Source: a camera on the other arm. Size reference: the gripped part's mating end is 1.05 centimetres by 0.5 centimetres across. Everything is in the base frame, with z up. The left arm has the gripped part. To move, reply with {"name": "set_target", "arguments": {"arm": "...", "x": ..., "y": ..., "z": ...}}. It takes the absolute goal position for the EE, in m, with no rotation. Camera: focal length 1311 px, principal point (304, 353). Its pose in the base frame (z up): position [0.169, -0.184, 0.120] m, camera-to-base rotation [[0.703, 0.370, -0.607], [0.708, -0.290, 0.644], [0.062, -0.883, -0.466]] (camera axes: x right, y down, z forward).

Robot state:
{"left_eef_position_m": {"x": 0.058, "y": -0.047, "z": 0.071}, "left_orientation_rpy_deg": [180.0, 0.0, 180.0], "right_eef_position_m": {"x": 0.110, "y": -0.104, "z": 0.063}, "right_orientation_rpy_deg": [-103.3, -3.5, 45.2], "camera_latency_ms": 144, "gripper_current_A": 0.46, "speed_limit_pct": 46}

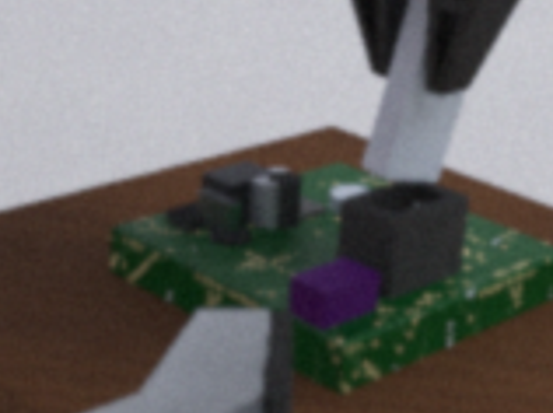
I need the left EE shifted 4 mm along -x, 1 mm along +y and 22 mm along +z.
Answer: {"name": "set_target", "arguments": {"arm": "left", "x": 0.054, "y": -0.046, "z": 0.093}}
